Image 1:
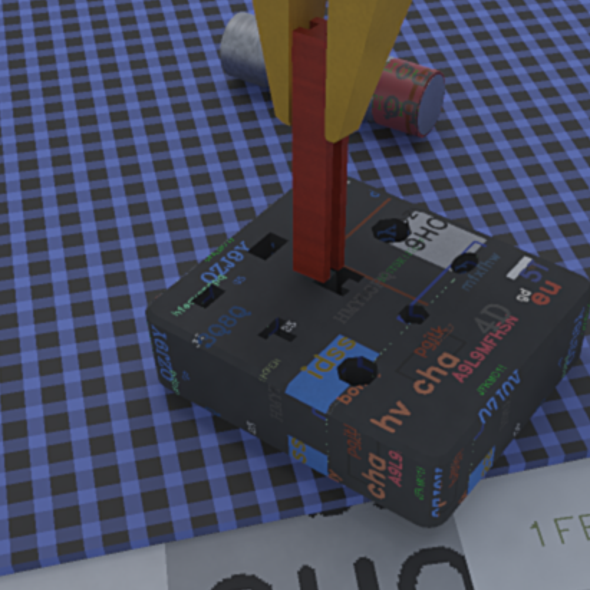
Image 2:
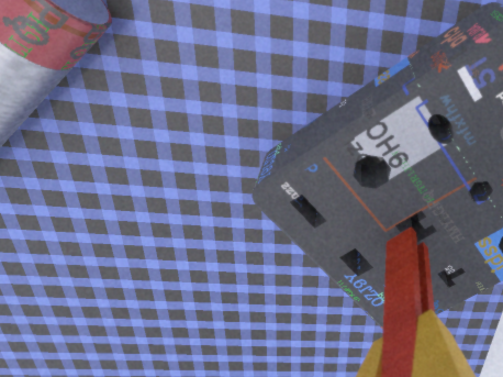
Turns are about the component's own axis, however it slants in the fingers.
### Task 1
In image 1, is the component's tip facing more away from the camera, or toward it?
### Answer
away
